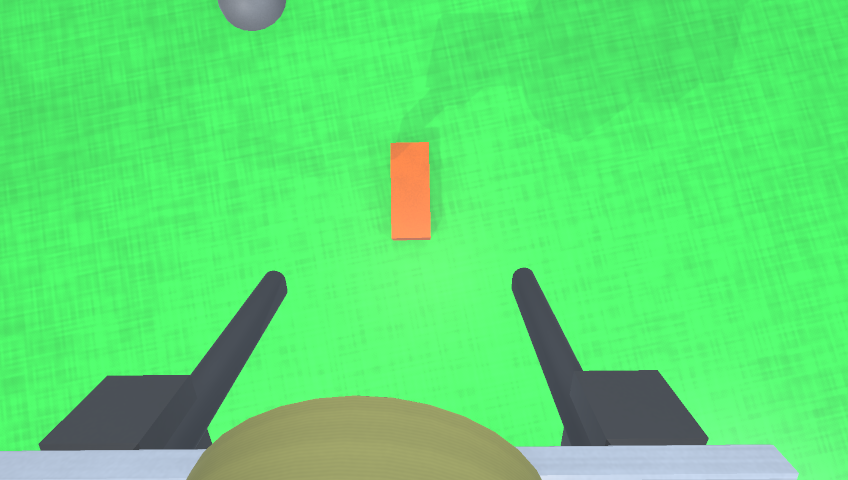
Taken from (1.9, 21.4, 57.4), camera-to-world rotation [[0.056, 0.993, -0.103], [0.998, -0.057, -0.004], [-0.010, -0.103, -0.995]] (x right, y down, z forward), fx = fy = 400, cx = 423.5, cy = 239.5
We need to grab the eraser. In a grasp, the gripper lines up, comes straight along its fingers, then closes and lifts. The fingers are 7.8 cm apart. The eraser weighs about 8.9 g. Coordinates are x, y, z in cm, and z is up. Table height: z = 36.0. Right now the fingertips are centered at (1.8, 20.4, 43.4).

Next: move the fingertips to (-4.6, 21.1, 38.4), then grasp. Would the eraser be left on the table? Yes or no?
Yes
